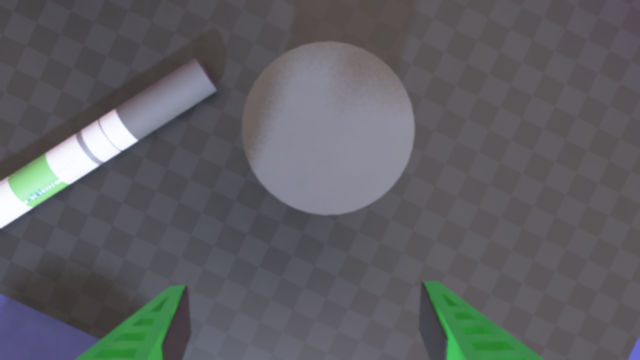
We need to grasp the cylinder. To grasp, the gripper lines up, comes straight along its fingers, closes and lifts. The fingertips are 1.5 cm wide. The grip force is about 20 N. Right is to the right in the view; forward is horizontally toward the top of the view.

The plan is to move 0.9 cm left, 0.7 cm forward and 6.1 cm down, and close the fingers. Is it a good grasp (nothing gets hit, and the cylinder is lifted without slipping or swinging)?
No

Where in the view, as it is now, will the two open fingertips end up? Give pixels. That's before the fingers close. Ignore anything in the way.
(198, 248) and (364, 246)

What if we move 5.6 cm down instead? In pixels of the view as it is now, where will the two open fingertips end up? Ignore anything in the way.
(219, 269) and (389, 267)

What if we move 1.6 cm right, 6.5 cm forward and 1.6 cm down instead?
(254, 78) and (464, 77)

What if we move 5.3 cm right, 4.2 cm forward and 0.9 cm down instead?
(378, 157) and (593, 155)

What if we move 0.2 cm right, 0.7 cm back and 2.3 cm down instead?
(210, 312) and (411, 308)

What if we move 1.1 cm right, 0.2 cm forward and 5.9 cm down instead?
(250, 263) and (416, 260)

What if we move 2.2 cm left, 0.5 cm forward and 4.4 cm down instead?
(149, 262) and (330, 259)

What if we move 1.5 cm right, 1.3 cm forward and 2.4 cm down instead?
(252, 248) and (451, 245)
